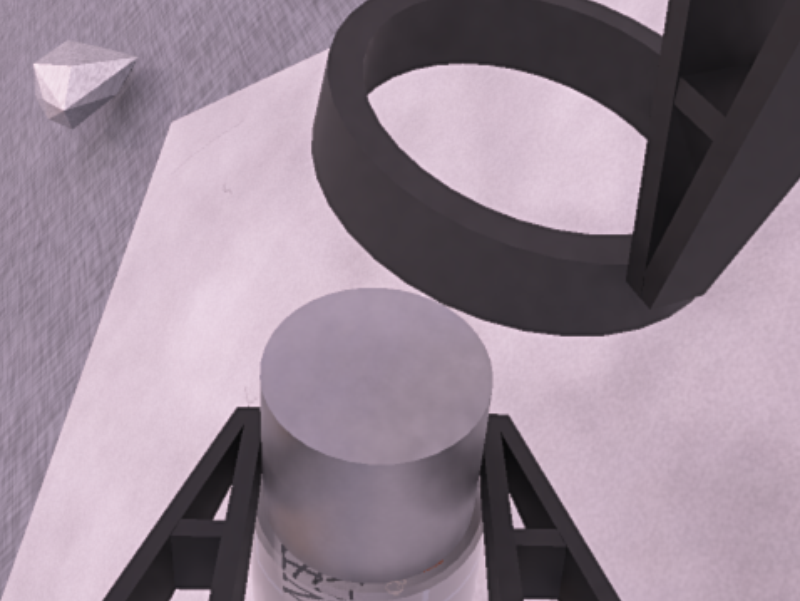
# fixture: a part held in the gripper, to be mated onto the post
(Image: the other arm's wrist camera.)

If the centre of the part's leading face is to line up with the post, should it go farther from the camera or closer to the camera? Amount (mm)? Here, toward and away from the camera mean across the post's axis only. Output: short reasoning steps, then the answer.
Leading end at [517, 172], post at [377, 368]
Gap along the axis ≈ 25.1 mm
Pushed straight on, it lands at [489, 359]
Its miss has a component of 22.2 px farther from the camera
Scale that way ≈ 7.07 px/mm
Offset = 22.2 / 7.07 = 3.1 mm
=> 3.1 mm closer
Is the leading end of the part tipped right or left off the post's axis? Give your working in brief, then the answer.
Leading end at [517, 172]
10 mm back along its center line: [550, 88]
If it were straight, that would be at [531, 81]
The difference has a component of 18.8 px right
At about 11.47 px/mm, that's 18.8 / 11.47 = 1.6 mm
Its tail end leans asin(1.6 / 10) = 9° that way, so its leading end points left
=> left
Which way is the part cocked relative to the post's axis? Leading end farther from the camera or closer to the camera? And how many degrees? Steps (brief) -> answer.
Leading end at [517, 172]
10 mm back along its center line: [550, 88]
If it were straight, that would be at [531, 81]
The difference has a component of 3.5 px closer to the camera
At about 6.09 px/mm, that's 3.5 / 6.09 = 0.6 mm
Its tail end leans asin(0.6 / 10) = 3° that way, so its leading end points farther from the camera
=> 3° farther
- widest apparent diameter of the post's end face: 233 px
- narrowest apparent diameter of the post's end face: 176 px
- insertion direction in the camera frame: [-0.05, 0.81, 0.58]
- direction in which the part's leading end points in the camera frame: [-0.21, 0.75, 0.63]
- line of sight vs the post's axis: 42°
